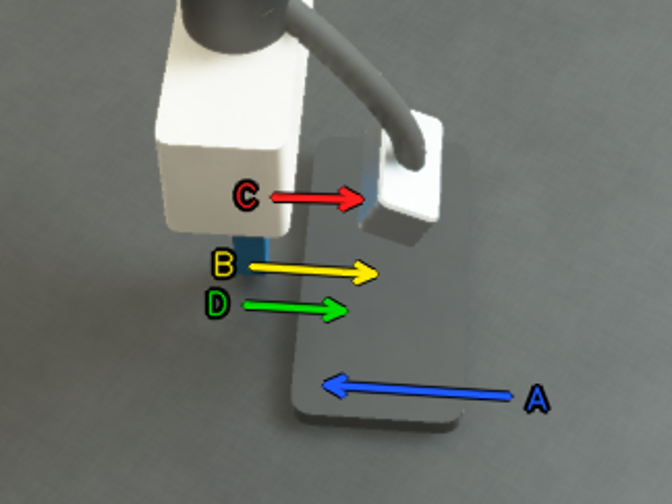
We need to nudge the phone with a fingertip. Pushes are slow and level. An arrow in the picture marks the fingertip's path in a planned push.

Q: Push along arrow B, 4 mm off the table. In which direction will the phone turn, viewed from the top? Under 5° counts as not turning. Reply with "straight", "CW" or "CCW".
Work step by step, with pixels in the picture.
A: The push goes from [252, 266] to [373, 273].
In the picture, it goes mostly right.
The center of mass is at [384, 276].
The push's line passes through the center of mass.
Pushing right, through the center of mass, slides it with almost no turn.
Answer: straight
